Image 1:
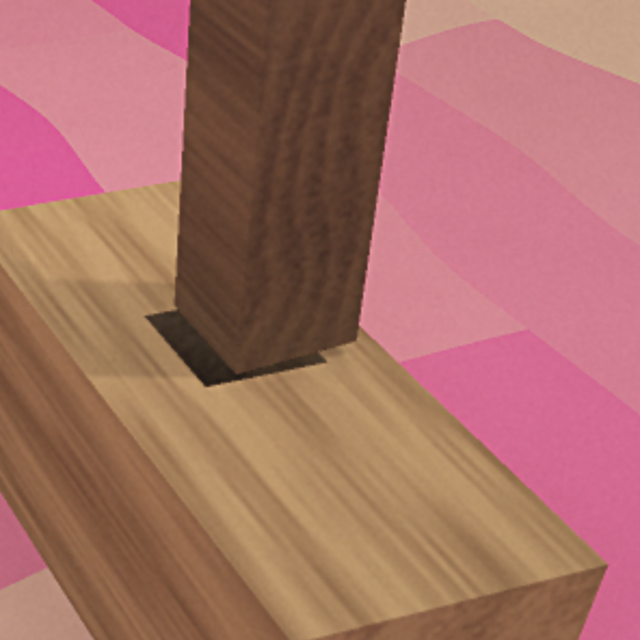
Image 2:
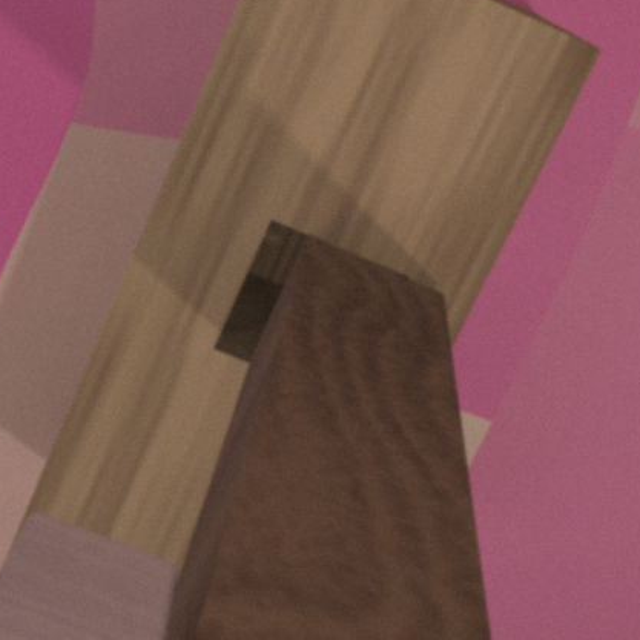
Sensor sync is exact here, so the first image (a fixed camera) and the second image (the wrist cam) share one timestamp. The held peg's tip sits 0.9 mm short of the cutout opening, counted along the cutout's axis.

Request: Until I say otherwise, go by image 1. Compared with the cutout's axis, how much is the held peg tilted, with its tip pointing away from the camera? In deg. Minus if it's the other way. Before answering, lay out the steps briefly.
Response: If it were straight, the held peg would be seen about 58° from end-on
It's seen about 56° from end-on
Its rear end leans 58 - 56 = 2° nearer to the camera, so its tip points further from the camera
So: +2
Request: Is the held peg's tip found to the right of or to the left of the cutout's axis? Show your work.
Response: Tip at [263, 325], cutout at [234, 338]
Gap along the axis ≈ 0.9 mm
Pushed straight in, it lands at [262, 330]
Its miss has a component of 26.2 px to the right
Scale that way ≈ 7.6 px/mm
Offset = 26.2 / 7.6 = 3.4 mm
So: Right
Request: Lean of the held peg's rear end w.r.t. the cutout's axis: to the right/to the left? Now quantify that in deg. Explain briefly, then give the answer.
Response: Tip at [263, 325]
30 mm back along its center line: [282, 121]
If it were straight, that would be at [301, 117]
The difference has a component of 17.9 px to the left
At about 8.38 px/mm, that's 17.9 / 8.38 = 2.1 mm
Its rear end leans asin(2.1 / 30) = 4° that way, so its tip points to the right
So: 4 degrees left
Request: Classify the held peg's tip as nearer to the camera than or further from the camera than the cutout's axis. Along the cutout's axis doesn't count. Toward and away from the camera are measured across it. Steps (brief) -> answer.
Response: Image 1: tip at [263, 325], cutout at [234, 338]
Image 2: tip at [346, 326], cutout at [310, 313]
Let g be the gap along the axis, d the offset away from image 1's camera, and s the offset to the right in image 1
s ≈ 3.4 mm
In image 1 it looks 2.3 mm out along the axis: 0.84 g + 0.54 d = 2.3
In image 2 it looks 4.3 mm across the axis (right is positive): 0.85 d + 0.52 s = 4.3
Solving: g = 0.8 mm, d = 3.0 mm
So: Further
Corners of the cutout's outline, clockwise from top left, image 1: [143, 315], [260, 293], [328, 362], [205, 387]
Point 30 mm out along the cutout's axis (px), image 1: [270, 131]
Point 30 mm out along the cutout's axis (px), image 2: [312, 427]
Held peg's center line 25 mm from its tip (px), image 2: [335, 412]
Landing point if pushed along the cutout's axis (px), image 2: [345, 323]
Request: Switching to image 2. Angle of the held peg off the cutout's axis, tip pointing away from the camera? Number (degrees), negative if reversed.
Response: +2
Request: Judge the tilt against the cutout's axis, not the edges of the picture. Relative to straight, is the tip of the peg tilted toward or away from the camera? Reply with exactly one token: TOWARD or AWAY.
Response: AWAY
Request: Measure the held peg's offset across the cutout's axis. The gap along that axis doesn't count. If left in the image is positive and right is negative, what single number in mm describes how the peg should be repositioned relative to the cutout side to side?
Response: +4.2 mm
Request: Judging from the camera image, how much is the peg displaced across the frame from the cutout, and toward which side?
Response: 4.2 mm toward the right
